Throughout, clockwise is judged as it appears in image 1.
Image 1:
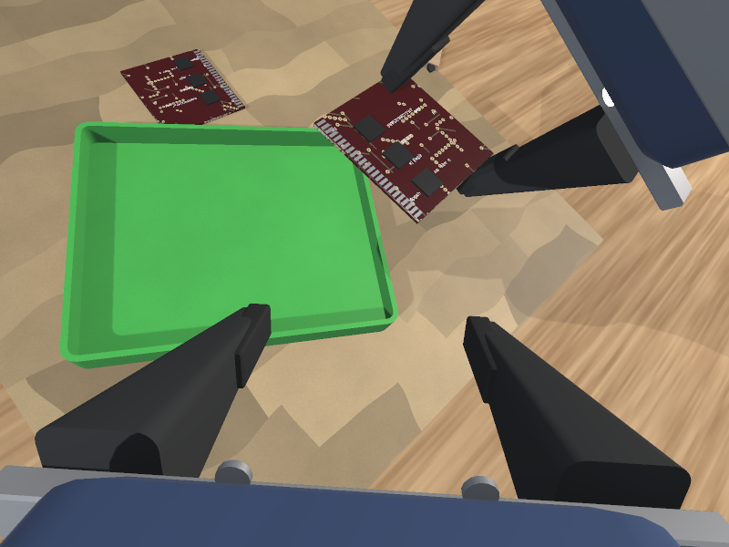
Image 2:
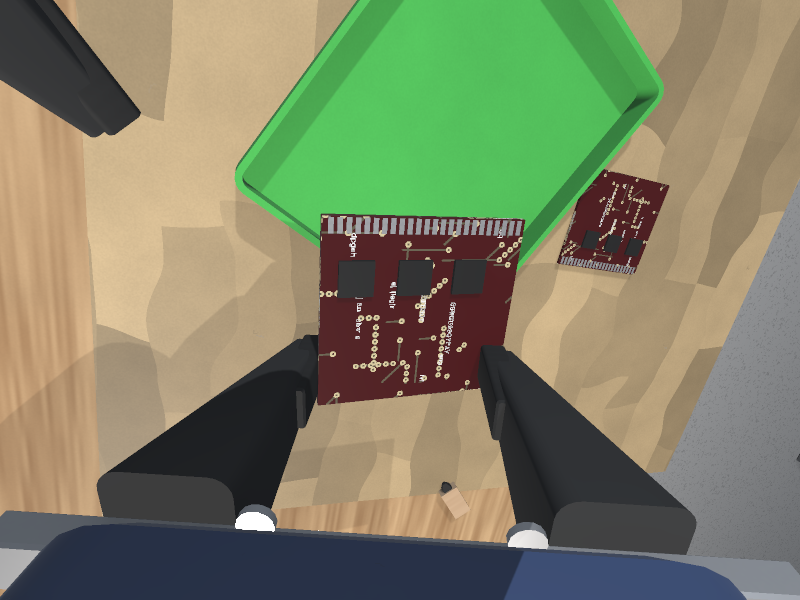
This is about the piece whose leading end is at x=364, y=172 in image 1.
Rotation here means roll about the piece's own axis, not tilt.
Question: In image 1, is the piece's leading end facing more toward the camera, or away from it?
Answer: Toward

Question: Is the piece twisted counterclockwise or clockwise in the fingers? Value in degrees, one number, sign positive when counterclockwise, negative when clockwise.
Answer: 20
